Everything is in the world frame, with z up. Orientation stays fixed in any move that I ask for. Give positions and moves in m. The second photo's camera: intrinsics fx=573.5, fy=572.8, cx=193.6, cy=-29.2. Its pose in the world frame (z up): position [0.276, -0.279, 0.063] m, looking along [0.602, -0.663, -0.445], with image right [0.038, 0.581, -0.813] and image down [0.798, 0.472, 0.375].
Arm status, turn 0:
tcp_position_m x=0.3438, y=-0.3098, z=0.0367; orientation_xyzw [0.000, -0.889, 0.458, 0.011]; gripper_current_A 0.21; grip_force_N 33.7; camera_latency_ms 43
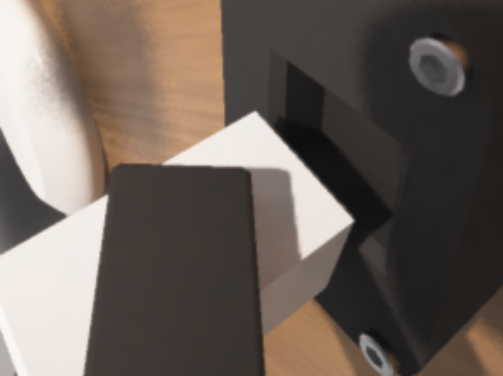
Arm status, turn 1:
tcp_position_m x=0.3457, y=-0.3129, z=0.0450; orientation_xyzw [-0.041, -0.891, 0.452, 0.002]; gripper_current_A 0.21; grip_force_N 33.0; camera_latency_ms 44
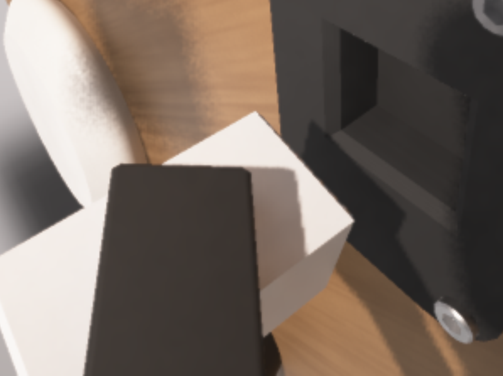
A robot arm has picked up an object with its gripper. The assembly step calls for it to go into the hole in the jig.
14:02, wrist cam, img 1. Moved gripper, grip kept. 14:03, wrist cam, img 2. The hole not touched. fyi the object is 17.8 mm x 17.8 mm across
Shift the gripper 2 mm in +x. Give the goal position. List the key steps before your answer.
Now at x=0.3457, y=-0.3129, z=0.0450
Move by x=0.0020, y=0.0000, z=0.0000
x: 0.3457 + 0.0020 = 0.3477
y: -0.3129 + 0.0000 = -0.3129
z: 0.0450 + 0.0000 = 0.0450
Final answer: x=0.3477, y=-0.3129, z=0.0450
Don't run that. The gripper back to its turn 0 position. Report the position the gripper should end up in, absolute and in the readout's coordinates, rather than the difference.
x=0.3438, y=-0.3098, z=0.0367
